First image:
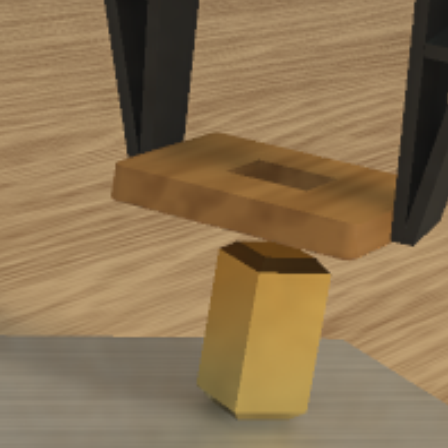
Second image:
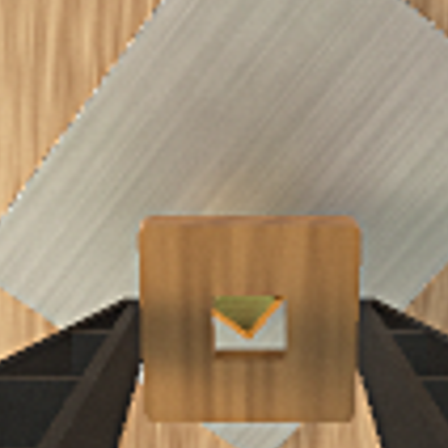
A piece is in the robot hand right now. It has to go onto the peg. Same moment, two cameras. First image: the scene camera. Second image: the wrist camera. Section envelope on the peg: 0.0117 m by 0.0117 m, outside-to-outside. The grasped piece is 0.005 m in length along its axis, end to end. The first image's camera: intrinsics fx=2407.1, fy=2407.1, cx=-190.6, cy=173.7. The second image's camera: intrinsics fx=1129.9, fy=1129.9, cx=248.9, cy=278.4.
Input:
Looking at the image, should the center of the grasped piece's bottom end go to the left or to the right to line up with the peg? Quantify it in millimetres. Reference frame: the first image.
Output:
right, 1 mm

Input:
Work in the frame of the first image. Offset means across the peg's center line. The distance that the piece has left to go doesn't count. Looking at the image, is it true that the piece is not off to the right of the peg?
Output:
Yes

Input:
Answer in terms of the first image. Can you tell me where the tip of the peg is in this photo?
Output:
(276, 249)

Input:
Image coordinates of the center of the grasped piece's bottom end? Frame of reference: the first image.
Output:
(276, 210)

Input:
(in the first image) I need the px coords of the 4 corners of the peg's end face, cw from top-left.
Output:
(237, 240), (287, 241), (316, 258), (265, 257)

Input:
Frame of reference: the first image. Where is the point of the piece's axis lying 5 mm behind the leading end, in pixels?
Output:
(281, 176)

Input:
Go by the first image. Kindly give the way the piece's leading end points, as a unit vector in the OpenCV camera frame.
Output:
[-0.12, 0.96, 0.24]

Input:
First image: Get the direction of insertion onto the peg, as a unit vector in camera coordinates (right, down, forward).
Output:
[-0.12, 0.96, 0.24]

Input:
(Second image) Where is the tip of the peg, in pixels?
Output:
(243, 303)

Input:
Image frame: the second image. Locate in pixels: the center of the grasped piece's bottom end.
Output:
(249, 315)

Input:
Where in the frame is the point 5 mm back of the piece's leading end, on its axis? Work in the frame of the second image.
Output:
(249, 327)

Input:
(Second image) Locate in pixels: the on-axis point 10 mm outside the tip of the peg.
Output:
(243, 326)

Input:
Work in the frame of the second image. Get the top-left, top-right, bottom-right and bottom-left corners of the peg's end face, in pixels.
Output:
(239, 273), (275, 299), (247, 332), (211, 306)

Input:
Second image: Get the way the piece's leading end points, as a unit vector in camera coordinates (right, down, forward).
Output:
[0.00, -0.37, 0.93]

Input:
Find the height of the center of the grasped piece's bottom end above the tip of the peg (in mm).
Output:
6 mm

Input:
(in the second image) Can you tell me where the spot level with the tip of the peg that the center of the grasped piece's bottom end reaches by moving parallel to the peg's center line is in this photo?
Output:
(249, 303)

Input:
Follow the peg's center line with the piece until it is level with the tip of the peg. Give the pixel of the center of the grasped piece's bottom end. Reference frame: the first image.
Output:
(269, 247)
